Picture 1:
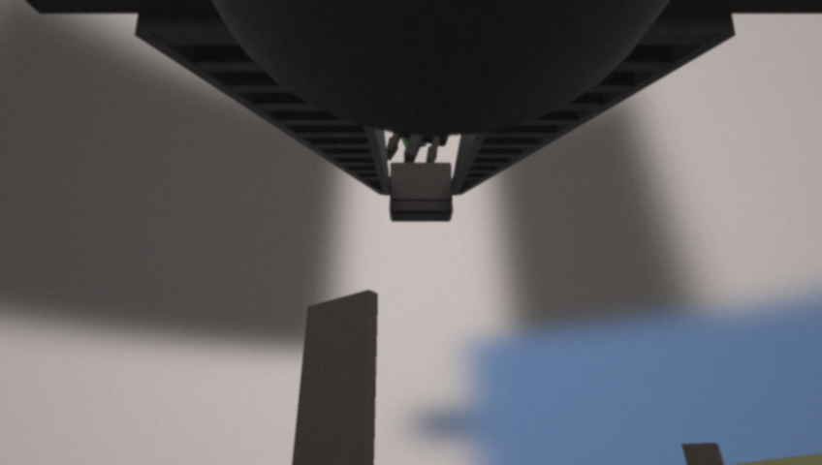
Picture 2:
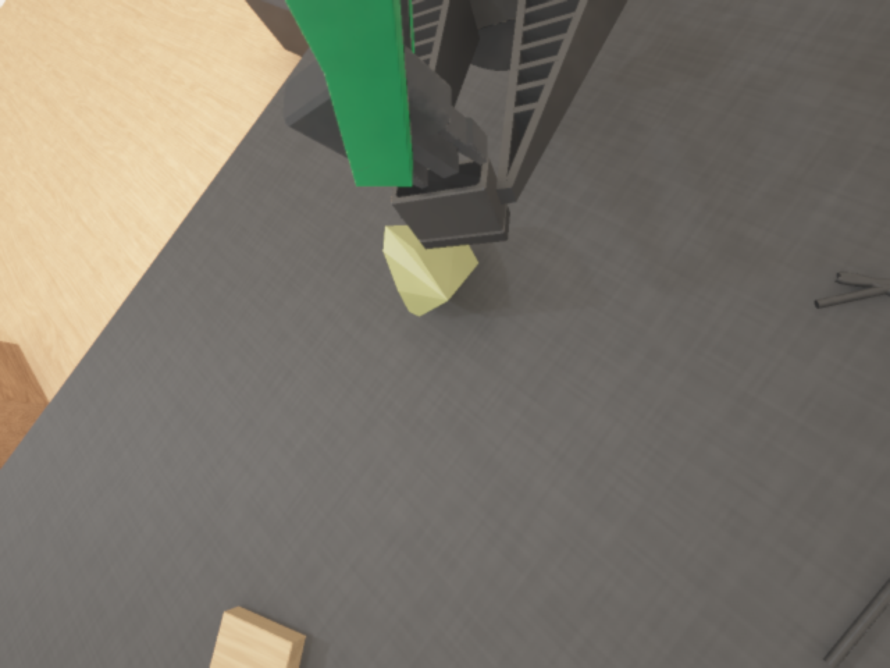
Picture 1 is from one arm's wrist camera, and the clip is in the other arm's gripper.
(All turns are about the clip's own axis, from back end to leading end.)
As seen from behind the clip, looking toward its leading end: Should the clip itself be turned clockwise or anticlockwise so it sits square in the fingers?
Anticlockwise
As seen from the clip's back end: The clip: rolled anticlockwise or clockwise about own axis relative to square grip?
Clockwise
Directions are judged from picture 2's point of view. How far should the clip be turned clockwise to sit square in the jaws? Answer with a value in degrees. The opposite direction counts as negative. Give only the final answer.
-10
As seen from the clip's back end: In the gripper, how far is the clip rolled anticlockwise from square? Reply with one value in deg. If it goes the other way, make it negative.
-10
